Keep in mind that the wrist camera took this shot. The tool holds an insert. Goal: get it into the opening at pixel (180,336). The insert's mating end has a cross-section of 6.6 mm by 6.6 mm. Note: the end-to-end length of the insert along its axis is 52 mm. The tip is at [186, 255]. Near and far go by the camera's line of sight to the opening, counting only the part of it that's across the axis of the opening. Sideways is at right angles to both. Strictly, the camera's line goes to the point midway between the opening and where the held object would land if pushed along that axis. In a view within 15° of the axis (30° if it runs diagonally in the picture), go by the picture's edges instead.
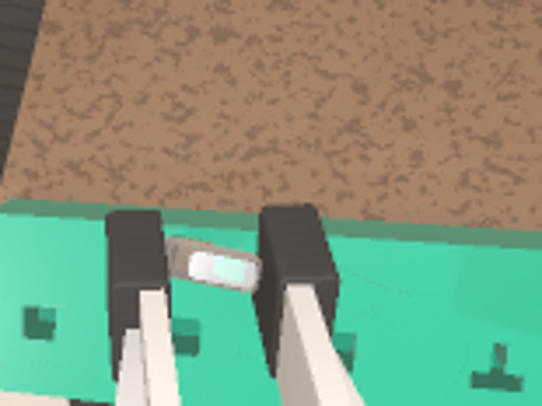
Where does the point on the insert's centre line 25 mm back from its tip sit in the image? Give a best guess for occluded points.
[201, 261]
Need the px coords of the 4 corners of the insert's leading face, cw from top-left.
[172, 234], [206, 241], [199, 275], [165, 269]
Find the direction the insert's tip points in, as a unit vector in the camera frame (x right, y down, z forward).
[0.06, 0.00, 1.00]
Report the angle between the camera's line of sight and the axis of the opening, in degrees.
19
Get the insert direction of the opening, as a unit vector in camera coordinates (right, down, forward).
[0.28, -0.18, 0.94]
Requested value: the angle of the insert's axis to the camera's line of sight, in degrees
6
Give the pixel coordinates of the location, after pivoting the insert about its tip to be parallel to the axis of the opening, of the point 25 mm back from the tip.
[166, 288]
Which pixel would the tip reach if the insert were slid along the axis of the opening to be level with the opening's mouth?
[188, 250]
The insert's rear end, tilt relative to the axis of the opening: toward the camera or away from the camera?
toward
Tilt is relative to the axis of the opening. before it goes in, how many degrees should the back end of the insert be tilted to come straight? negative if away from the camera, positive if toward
-15°
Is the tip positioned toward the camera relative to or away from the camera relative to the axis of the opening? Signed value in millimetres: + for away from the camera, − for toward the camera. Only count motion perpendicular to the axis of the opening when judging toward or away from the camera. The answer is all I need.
-16
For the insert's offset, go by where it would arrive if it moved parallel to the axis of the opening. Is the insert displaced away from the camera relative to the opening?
No
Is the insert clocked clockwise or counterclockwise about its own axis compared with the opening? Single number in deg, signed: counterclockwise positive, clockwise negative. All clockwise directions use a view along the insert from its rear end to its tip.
-9
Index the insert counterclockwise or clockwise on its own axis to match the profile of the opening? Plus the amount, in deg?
9° counterclockwise
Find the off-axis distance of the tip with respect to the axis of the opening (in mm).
17
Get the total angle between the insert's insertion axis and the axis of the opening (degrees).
17
